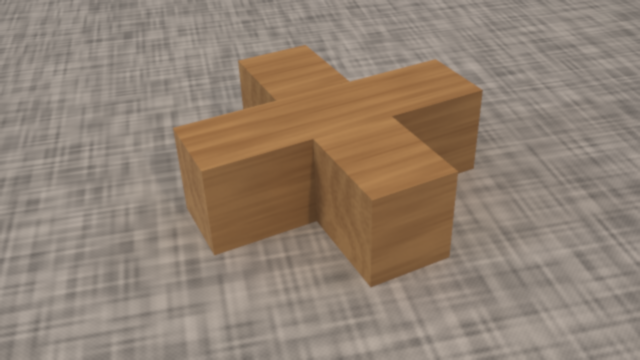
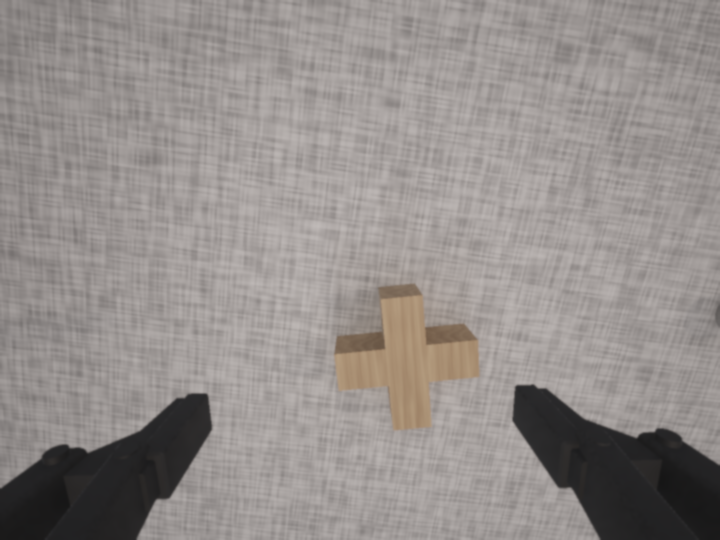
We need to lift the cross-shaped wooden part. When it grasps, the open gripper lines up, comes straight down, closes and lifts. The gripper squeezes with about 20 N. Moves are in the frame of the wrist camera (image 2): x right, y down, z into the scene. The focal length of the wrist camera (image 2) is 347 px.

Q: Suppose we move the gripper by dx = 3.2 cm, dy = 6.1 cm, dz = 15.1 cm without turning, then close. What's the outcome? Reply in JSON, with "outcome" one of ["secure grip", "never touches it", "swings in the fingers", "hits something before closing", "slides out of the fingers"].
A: {"outcome": "secure grip"}

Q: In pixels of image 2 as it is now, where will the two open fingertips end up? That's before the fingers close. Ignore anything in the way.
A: (345, 410) and (465, 407)

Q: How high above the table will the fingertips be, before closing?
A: 2.6 cm
